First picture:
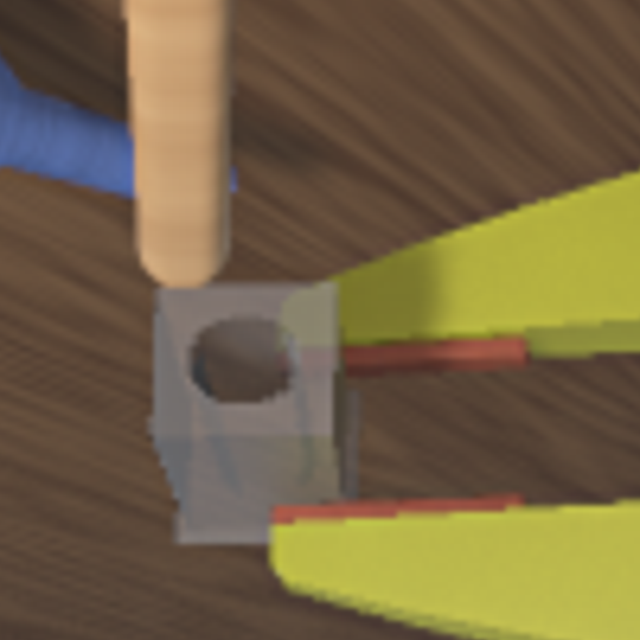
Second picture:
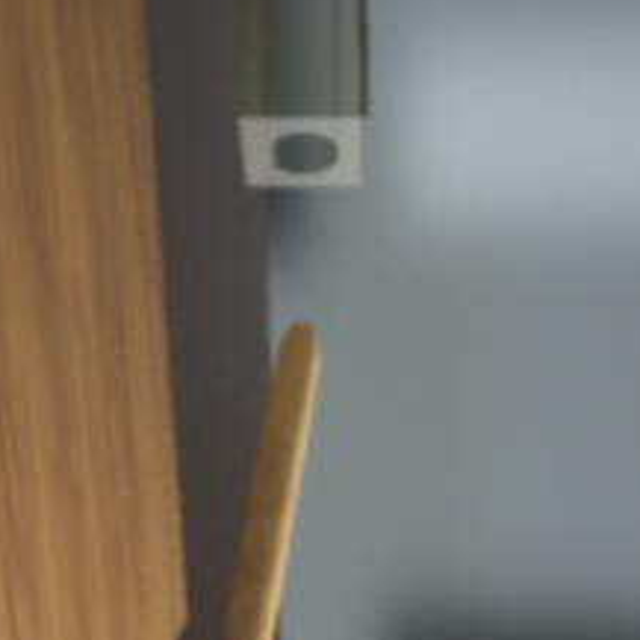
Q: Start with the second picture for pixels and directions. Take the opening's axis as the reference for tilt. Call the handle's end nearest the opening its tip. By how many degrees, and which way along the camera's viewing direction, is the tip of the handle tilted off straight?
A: 6° away from the camera

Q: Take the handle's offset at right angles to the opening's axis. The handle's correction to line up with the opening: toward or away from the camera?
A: Toward

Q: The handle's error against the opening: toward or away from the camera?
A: Away

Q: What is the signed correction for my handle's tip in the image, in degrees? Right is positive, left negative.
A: -10°

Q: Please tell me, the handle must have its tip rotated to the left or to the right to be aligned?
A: To the left.
